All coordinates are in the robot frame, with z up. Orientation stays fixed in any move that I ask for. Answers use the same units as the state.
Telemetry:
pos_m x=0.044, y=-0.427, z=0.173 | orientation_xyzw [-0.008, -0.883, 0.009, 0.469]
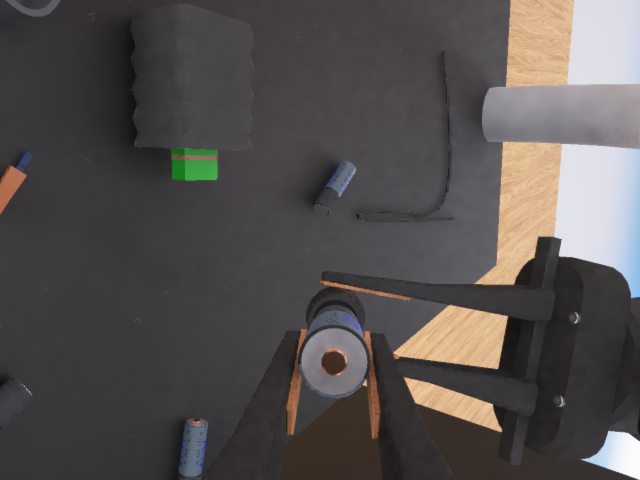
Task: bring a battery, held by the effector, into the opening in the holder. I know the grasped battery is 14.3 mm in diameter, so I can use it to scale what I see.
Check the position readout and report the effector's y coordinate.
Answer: -0.427
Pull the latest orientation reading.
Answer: [-0.008, -0.883, 0.009, 0.469]
